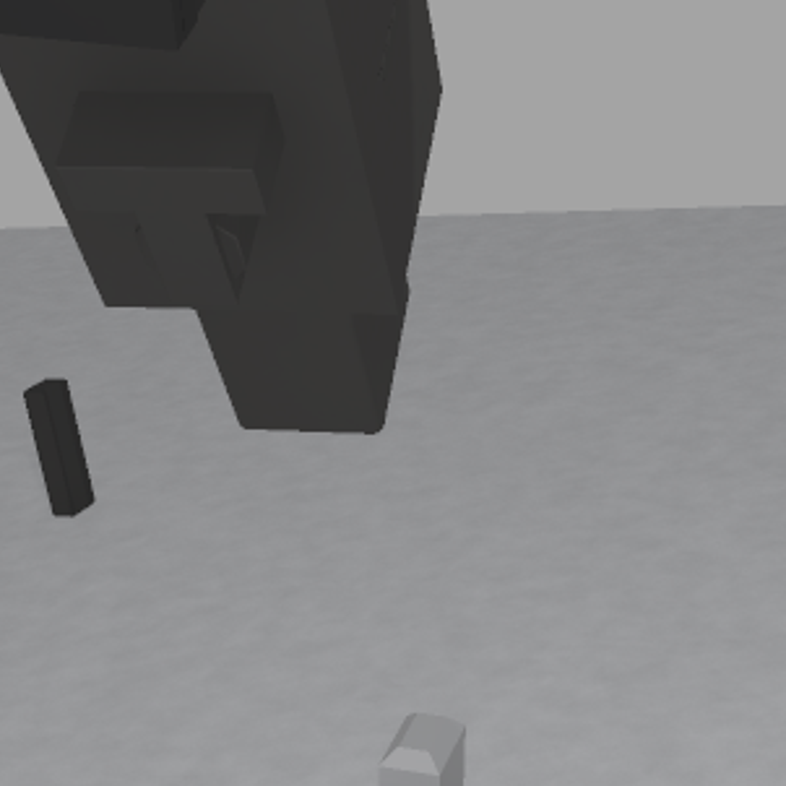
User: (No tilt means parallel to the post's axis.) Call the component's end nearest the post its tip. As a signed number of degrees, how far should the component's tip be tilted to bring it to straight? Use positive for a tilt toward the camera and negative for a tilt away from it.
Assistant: +31°

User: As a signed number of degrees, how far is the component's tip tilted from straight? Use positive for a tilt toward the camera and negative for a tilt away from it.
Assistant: -31°

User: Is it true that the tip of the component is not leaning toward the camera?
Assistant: Yes

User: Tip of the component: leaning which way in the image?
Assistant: Right

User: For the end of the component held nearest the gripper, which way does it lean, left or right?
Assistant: left

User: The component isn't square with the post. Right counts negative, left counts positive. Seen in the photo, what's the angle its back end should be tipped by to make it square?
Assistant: -9°

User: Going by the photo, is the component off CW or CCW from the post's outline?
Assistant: It's off 5° CCW.

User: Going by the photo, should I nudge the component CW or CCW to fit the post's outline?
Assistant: Nudge it 5° CW.

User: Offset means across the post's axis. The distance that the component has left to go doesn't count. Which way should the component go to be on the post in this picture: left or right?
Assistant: right

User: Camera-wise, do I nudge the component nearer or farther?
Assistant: nearer
